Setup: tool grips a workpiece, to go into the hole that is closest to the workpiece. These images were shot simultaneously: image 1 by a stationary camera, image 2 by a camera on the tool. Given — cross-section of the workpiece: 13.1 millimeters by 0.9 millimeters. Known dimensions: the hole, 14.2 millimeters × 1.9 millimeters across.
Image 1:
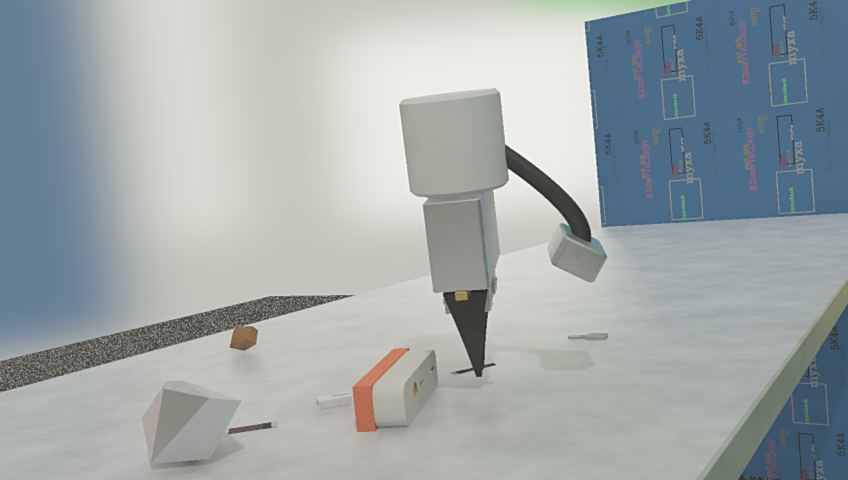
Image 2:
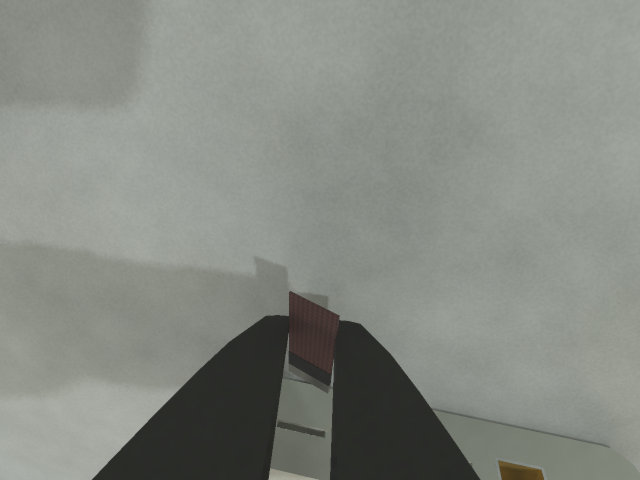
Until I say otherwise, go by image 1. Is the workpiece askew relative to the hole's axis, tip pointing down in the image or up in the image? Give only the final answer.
Down
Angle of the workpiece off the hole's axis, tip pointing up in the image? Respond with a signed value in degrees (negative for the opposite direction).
-10
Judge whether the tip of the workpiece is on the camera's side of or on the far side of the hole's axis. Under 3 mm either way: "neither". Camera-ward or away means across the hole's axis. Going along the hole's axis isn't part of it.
neither
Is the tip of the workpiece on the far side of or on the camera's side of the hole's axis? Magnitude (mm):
Far side, 1.1 mm
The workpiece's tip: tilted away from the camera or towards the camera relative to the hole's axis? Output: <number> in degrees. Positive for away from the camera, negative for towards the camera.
+2
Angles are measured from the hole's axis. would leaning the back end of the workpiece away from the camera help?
yes
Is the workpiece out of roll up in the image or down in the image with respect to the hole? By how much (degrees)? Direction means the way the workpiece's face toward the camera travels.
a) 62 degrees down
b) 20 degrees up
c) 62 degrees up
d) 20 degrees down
b
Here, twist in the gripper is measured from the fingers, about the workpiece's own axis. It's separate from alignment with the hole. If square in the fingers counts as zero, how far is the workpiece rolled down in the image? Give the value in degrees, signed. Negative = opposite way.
-28
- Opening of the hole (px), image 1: (432, 369)
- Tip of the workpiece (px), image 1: (452, 374)
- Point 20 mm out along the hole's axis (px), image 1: (457, 367)
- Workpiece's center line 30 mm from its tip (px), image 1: (489, 365)
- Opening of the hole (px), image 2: (301, 428)
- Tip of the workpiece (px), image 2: (308, 380)
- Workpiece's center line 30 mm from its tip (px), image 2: (313, 315)
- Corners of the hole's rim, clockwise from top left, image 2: (278, 420), (325, 430), (324, 436), (276, 426)
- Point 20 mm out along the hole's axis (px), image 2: (306, 383)
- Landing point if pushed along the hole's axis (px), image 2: (304, 414)
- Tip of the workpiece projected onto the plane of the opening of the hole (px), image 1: (432, 375)
